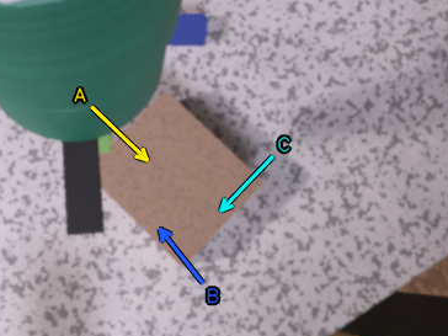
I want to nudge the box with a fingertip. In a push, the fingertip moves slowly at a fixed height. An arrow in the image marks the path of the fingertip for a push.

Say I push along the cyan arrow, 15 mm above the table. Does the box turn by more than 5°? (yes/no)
yes
